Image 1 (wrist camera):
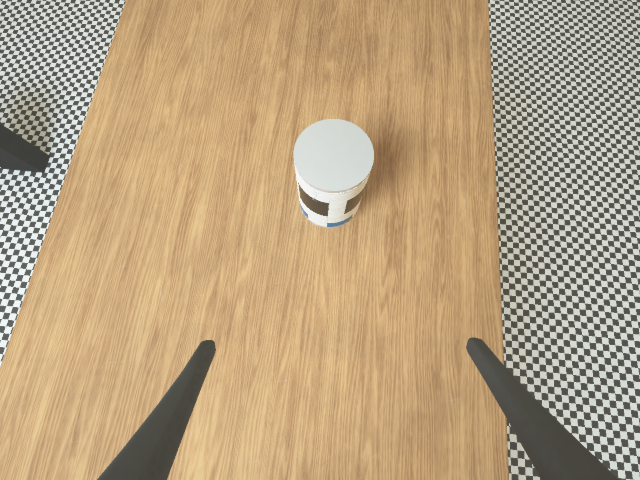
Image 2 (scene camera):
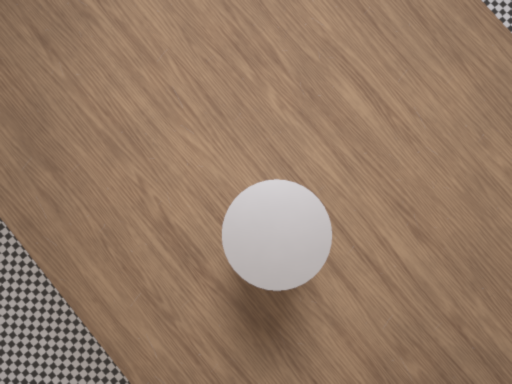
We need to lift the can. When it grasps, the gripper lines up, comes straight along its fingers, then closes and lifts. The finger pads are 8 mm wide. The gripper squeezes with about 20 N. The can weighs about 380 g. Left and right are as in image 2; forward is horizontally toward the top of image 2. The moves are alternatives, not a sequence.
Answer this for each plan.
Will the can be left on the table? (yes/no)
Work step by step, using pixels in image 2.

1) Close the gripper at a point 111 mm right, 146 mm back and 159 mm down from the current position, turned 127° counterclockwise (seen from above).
Open fingertips: [206, 262] and [338, 278]
Their height above the table: 79 mm
Way in: clear.
The fingers overlap it by 15 mm from their tips.
They meet a corner or a slope.
That's too steep for friction to hold.
Answer: yes

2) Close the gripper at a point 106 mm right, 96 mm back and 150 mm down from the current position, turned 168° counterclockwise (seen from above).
Open fingertips: [210, 244] and [322, 166]
Their height above the table: 88 mm
Way in: clear.
The fingers overlap it by 32 mm from their tips.
Width at the pads: 73 mm
Once gripped, the pads press on it head-on.
Weight: about 380 g
Center of mass: [272, 229]
The pads can hold that.
Answer: no
